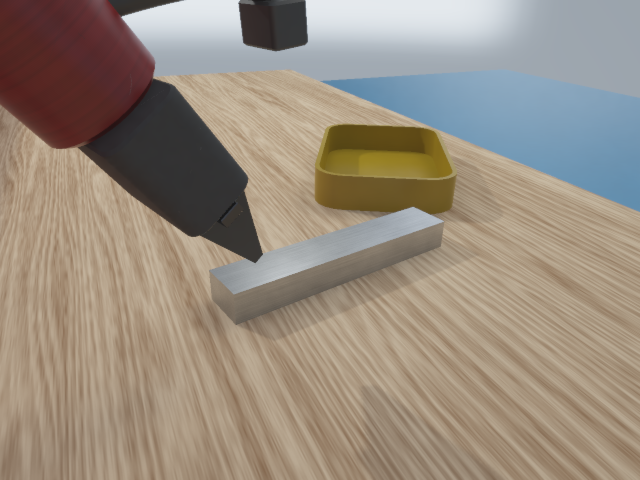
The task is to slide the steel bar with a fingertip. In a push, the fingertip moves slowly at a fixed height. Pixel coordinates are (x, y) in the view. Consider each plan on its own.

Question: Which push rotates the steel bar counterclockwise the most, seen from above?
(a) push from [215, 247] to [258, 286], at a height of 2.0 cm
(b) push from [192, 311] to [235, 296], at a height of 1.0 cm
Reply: (a)
